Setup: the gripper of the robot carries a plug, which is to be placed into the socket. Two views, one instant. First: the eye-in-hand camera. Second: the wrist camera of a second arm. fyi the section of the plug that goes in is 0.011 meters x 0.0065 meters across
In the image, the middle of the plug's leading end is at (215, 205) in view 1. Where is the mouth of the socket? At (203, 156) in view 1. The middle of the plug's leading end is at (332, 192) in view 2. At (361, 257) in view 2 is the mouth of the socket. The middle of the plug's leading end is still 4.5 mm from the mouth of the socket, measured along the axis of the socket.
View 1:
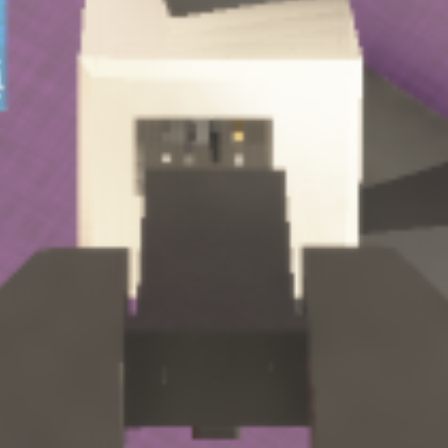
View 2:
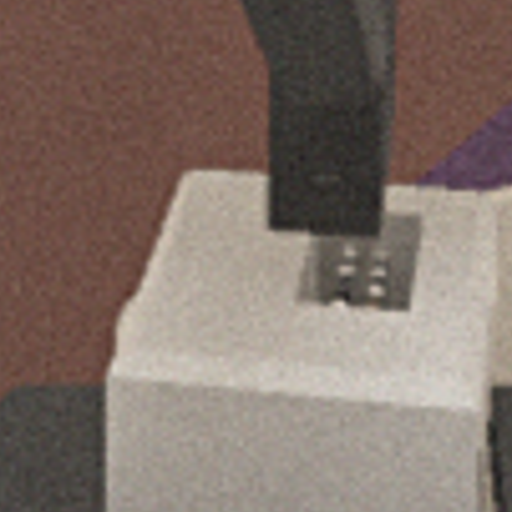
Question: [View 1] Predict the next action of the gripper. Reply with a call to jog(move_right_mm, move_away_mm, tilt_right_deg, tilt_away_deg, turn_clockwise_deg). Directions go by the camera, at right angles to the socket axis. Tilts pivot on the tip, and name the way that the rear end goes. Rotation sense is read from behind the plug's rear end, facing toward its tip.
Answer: jog(-0.7, -1.8, 1, 0, 1)

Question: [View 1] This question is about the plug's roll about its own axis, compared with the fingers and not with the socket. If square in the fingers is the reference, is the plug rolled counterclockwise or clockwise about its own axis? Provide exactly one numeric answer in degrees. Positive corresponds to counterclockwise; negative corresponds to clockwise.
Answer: 0
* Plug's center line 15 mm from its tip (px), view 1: (216, 314)
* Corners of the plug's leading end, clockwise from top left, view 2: (288, 147), (393, 154), (379, 242), (266, 234)
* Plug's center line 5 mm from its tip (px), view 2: (333, 114)
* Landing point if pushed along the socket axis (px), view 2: (330, 261)
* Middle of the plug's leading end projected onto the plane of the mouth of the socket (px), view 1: (213, 177)

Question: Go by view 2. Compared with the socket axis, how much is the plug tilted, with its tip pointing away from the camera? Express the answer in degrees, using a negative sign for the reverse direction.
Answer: -1
